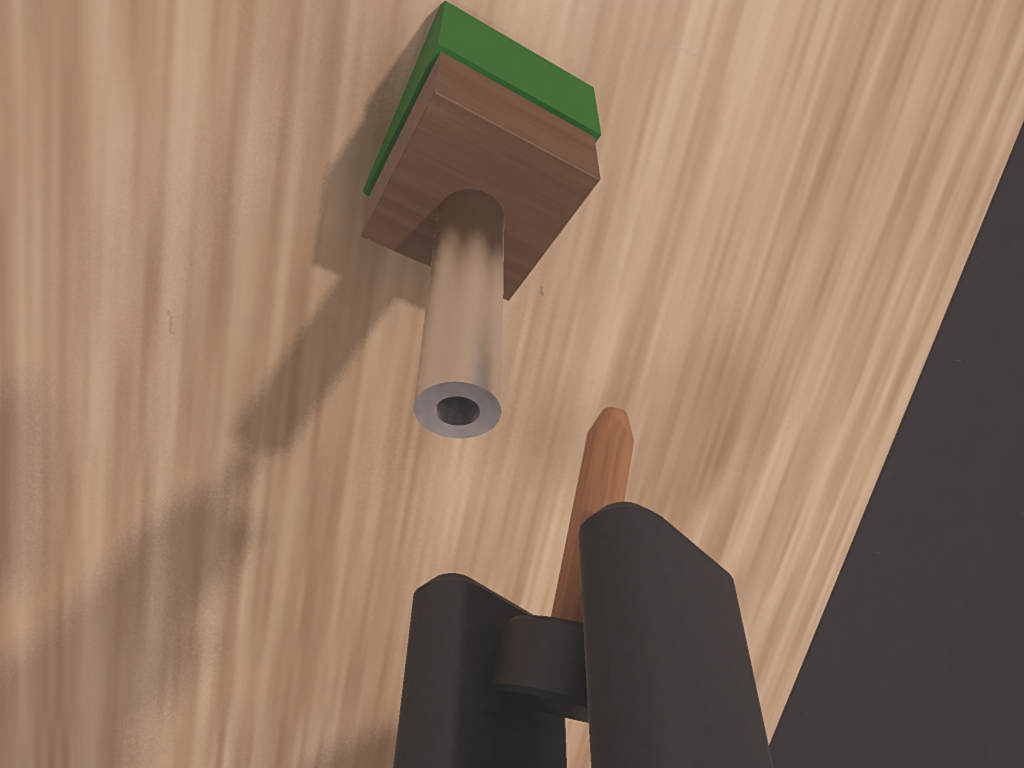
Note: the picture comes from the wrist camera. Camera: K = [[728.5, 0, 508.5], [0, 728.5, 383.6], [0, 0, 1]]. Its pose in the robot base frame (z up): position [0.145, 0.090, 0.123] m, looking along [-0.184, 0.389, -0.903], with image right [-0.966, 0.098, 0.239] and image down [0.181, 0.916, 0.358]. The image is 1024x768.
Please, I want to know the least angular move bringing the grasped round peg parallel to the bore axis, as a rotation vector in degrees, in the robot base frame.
[13, -13, 2]

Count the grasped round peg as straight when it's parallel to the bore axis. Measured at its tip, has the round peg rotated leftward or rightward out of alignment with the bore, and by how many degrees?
Rightward, 13°

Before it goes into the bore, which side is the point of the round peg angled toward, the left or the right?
It's angled toward the right.

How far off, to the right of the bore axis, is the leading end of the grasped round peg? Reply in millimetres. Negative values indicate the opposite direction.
20

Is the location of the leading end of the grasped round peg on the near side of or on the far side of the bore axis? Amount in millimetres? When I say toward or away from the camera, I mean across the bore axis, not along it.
20 mm to the near side

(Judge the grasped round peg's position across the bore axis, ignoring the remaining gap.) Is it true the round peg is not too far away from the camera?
Yes

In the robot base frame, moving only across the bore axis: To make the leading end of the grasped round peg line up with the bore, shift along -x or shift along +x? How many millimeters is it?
18 mm +x

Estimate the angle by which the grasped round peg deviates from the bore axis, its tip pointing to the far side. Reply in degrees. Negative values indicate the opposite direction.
-13

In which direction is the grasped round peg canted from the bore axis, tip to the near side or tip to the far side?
near side

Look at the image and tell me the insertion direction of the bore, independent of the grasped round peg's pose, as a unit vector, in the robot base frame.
[-0.26, -0.41, -0.87]

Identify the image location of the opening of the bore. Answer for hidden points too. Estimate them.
(457, 411)

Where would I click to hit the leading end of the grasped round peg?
(614, 413)

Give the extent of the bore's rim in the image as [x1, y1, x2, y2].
[435, 396, 480, 425]

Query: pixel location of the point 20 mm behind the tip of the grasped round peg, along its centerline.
(582, 592)

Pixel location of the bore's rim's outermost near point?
(455, 396)

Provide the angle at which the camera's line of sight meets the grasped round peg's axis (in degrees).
62

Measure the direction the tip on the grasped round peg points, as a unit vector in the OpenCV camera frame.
[0.23, -0.85, 0.48]

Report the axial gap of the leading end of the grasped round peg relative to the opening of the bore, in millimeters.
18

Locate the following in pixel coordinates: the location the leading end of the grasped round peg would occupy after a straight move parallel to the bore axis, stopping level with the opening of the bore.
(601, 307)

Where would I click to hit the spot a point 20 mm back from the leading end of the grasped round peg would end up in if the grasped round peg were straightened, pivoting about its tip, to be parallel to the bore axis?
(635, 580)
